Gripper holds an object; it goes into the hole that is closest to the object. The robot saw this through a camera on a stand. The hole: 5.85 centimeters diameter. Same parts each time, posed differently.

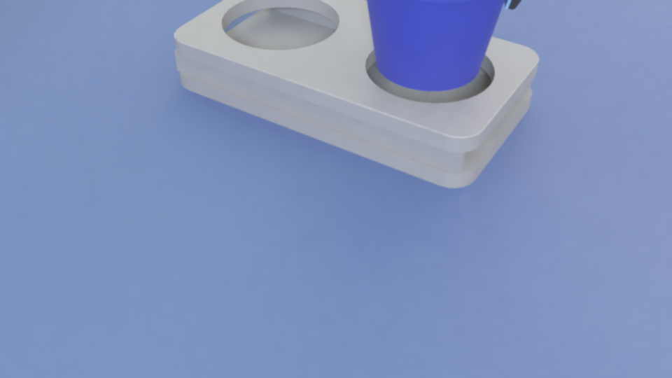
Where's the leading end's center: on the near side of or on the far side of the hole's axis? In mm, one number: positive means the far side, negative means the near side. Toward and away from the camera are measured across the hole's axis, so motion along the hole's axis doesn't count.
-4.8
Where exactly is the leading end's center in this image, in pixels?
(427,62)
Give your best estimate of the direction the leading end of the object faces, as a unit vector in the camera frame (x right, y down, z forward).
[-0.01, 0.76, 0.65]

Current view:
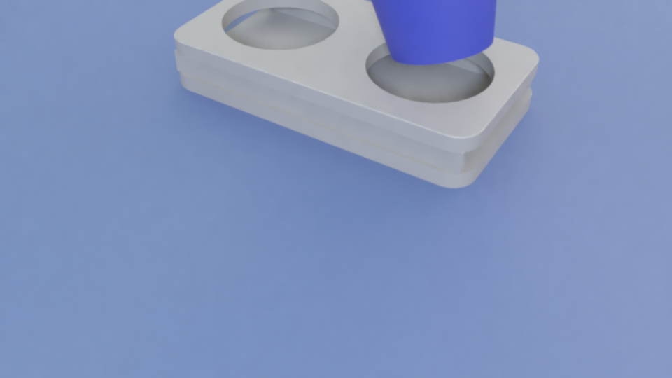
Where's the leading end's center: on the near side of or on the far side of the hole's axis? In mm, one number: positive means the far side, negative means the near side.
3.0
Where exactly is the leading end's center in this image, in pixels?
(441,47)
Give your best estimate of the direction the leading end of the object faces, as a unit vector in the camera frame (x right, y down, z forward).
[0.19, 0.88, 0.44]

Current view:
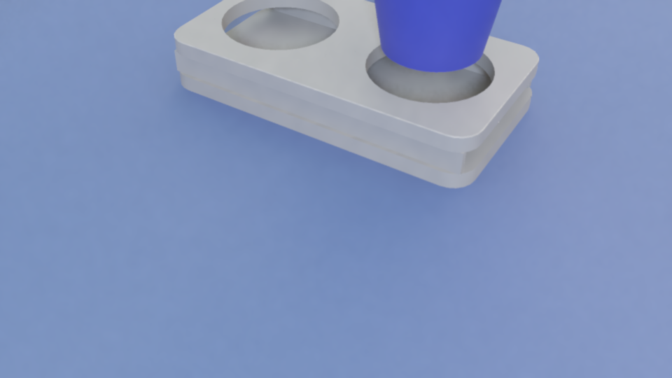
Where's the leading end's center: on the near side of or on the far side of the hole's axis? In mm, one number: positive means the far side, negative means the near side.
2.7
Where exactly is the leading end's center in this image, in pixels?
(431,45)
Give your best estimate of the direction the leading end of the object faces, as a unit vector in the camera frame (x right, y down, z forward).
[-0.01, 0.76, 0.64]

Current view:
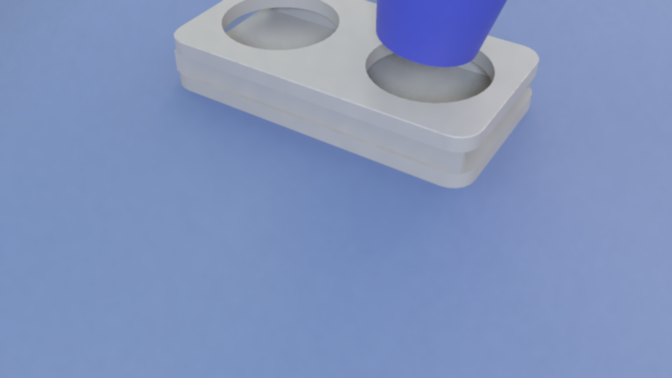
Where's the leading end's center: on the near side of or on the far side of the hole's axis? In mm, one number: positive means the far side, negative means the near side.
-0.4
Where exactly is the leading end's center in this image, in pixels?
(426,38)
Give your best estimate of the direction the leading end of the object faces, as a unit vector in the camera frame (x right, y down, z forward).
[-0.17, 0.75, 0.64]

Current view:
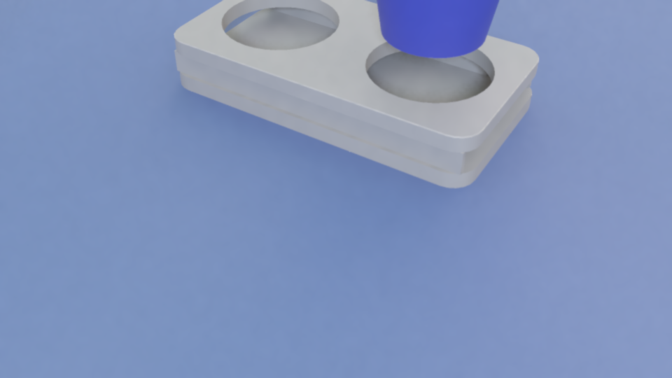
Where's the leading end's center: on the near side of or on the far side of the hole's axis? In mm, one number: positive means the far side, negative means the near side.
0.0
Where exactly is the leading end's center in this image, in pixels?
(433,31)
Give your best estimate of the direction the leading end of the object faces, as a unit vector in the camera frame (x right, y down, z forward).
[-0.01, 0.76, 0.65]

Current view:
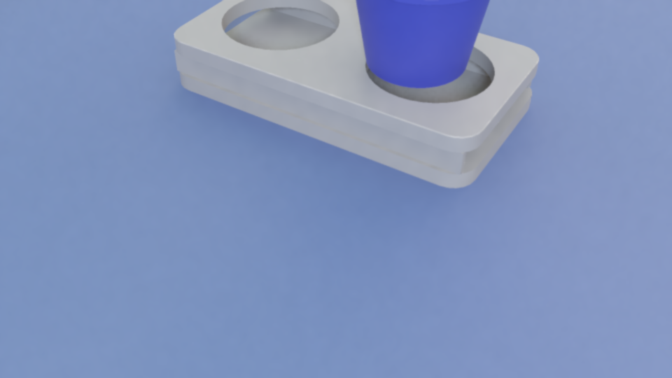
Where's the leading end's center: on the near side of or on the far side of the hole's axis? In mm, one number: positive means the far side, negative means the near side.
2.4
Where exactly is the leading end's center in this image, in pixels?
(416,58)
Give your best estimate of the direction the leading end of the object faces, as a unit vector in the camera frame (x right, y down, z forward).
[0.00, 0.73, 0.68]
